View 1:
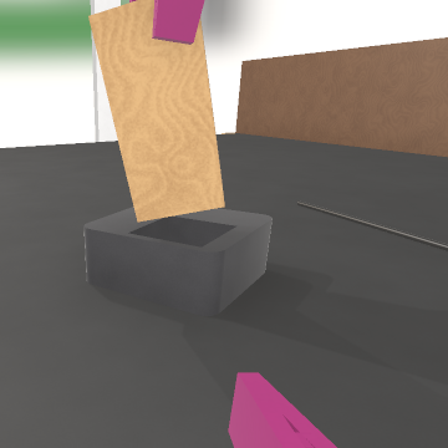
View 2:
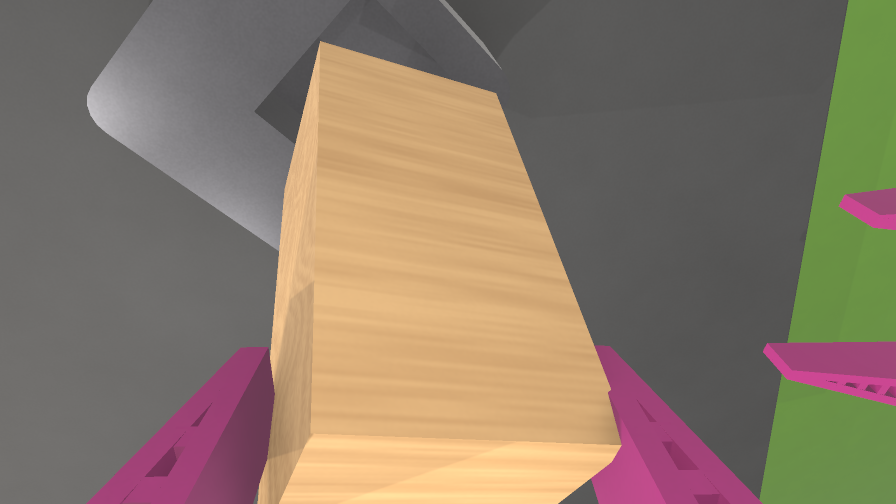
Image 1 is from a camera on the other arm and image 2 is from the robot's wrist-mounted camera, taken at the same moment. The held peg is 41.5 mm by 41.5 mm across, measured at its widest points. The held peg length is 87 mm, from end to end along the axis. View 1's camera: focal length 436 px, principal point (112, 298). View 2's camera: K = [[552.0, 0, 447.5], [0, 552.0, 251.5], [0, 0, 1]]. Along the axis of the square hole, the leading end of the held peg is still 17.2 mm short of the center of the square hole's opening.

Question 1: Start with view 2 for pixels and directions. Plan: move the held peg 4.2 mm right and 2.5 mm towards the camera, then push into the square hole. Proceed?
No. That move goes the wrong way. Tilt the held peg's tail end 4 deg left and 14 deg towards the camera, pivoting on its tip. Twist it 26 deg clockwise, as seen from its tail end. Move the held peg 4.2 mm left and 2.5 mm towards the camera. Then slide it straight in.
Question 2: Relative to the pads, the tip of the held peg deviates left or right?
left
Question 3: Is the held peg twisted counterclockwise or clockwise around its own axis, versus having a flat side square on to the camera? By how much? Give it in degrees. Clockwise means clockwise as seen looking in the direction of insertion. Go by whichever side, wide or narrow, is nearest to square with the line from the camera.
clockwise, 23 deg
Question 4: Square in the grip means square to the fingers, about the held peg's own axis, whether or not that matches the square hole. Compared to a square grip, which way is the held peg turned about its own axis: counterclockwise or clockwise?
clockwise
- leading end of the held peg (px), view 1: (181, 199)
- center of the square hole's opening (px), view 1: (183, 229)
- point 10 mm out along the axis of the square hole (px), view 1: (184, 211)
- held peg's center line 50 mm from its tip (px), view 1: (163, 95)
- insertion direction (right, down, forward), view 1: [0.02, 0.90, 0.43]
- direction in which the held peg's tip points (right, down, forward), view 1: [0.25, 0.84, 0.49]
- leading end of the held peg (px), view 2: (385, 143)
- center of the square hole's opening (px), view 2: (369, 109)
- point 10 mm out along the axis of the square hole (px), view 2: (369, 122)
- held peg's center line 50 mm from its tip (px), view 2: (404, 301)
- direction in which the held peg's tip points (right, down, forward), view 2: [-0.15, -0.72, 0.68]
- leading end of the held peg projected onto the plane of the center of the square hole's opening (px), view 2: (385, 119)
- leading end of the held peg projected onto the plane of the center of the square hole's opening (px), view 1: (180, 232)
